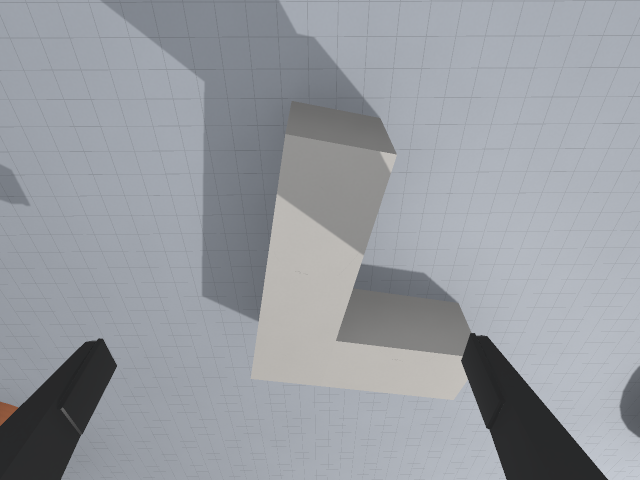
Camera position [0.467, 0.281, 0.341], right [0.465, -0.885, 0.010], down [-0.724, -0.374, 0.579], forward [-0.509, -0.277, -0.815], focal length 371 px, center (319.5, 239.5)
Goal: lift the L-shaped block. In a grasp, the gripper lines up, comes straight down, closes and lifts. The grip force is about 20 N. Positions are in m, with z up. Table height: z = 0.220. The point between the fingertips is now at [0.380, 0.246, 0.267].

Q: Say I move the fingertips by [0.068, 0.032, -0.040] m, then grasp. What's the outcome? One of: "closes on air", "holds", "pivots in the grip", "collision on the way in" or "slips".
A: closes on air

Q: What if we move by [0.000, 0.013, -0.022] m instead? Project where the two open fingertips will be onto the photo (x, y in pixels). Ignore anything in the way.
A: [100, 288] and [415, 284]

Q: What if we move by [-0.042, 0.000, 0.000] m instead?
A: [90, 417] and [388, 413]

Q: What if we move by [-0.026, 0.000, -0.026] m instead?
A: [128, 335] and [400, 331]
